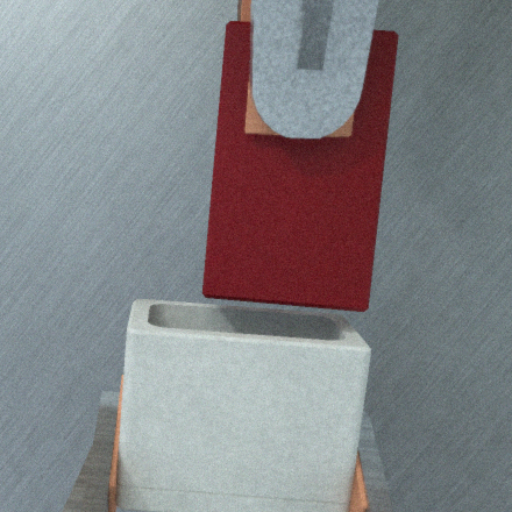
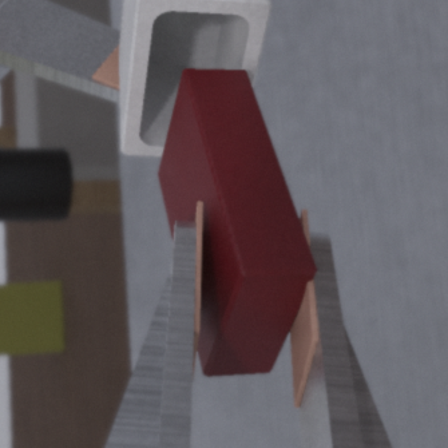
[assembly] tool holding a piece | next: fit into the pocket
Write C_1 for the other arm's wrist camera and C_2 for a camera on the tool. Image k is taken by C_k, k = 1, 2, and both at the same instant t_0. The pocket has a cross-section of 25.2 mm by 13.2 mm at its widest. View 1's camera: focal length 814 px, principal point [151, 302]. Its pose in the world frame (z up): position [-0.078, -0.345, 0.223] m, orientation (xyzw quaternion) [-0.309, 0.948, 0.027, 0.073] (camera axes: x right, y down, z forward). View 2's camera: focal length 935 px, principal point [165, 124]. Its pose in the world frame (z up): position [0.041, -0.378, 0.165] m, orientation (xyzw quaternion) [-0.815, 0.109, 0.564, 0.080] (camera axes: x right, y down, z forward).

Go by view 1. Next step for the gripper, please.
Swing the piece's rear end 7 deg toward the camera, pivoting on its tip. Twist it 4 deg counterclockwise, as seen from its rear end. Move the piece 4.7 mm left and 2.2 mm toward the camera. Then push it straight in.
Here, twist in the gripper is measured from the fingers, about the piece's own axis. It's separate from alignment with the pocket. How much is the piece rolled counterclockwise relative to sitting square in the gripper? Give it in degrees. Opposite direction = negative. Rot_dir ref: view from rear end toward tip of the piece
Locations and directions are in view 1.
-7
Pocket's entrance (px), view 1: [243, 321]
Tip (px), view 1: [281, 302]
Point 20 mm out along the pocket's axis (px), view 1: [259, 168]
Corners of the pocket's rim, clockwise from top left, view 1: [150, 302], [330, 316], [349, 341], [147, 326]
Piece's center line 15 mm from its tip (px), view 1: [293, 188]
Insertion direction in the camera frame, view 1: [-0.07, 0.97, 0.22]
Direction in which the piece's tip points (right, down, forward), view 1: [-0.08, 0.99, 0.10]
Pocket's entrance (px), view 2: [191, 84]
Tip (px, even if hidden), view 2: [199, 123]
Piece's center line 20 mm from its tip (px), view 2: [230, 230]
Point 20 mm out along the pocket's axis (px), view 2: [202, 188]
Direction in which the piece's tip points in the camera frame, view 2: [-0.17, -0.69, 0.70]
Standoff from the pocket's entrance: 2.6 mm
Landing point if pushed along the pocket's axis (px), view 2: [198, 110]
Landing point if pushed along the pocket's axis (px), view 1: [279, 321]
